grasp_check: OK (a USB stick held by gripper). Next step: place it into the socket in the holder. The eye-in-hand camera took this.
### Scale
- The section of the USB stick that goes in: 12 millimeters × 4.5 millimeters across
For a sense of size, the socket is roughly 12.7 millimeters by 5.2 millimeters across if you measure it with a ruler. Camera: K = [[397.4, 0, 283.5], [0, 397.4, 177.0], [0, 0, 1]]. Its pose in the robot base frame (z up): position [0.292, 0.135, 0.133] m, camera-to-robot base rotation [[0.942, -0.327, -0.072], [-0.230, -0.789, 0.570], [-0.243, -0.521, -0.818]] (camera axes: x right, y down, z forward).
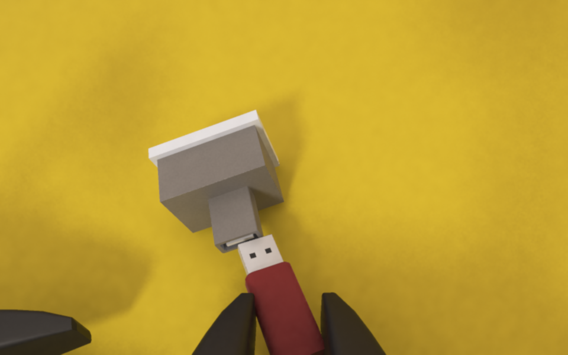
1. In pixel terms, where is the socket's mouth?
(239, 242)

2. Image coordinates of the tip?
(254, 242)

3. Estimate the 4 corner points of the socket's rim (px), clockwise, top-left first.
(219, 245), (255, 233), (260, 239), (225, 251)

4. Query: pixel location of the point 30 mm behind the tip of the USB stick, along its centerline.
(288, 326)

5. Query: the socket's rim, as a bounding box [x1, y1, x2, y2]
[219, 233, 260, 251]

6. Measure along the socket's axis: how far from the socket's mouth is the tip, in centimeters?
0.11 cm

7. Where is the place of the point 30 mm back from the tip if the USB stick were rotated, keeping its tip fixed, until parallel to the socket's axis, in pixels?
(274, 332)

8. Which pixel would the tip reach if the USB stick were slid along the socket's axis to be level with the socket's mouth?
(254, 239)

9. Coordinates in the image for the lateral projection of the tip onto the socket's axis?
(240, 245)

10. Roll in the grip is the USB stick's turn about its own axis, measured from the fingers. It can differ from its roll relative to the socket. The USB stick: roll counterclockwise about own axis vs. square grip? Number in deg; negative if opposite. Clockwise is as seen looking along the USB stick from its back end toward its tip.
-4

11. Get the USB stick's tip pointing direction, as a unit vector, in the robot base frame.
[-0.15, 0.99, -0.01]

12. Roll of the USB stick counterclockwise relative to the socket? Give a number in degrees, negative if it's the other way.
-19

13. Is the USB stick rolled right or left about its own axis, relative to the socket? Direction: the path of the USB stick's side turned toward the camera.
Right

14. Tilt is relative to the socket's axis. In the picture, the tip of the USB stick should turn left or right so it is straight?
right

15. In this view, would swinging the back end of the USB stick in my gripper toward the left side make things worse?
No

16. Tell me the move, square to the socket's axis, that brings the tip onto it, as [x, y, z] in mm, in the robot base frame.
[-4.7, 0.0, 1.4]

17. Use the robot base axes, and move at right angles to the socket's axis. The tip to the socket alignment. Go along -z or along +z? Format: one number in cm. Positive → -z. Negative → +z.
-0.14

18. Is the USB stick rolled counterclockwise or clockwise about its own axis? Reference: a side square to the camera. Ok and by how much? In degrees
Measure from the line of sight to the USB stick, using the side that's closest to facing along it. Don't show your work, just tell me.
Clockwise, 11 degrees

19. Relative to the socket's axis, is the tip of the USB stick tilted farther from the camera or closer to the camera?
Farther

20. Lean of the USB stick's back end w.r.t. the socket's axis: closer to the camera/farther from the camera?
Closer
